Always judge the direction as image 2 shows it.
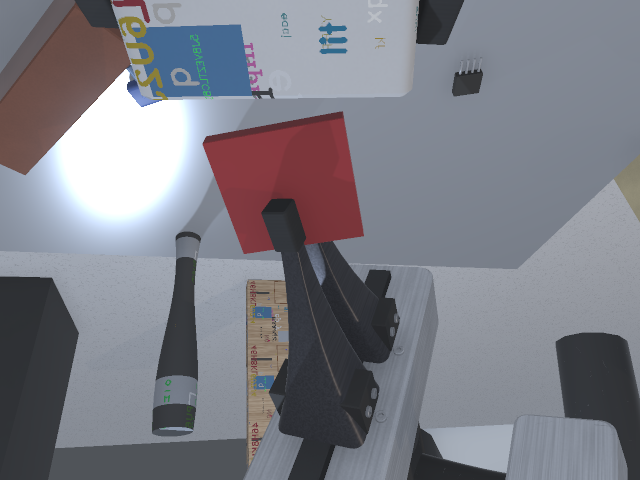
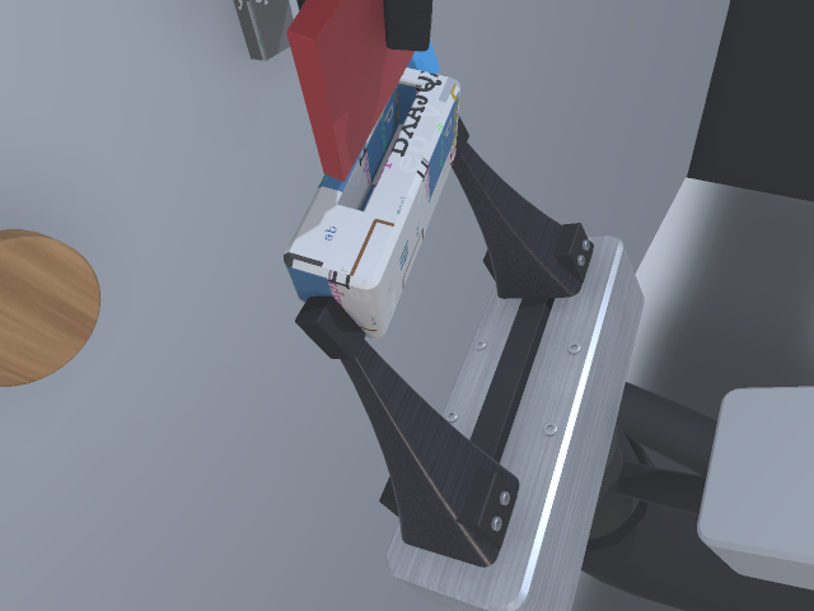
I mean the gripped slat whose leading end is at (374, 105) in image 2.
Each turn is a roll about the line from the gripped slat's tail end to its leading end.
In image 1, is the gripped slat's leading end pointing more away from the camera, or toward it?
Toward
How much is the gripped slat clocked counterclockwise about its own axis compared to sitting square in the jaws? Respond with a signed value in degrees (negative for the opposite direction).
-19
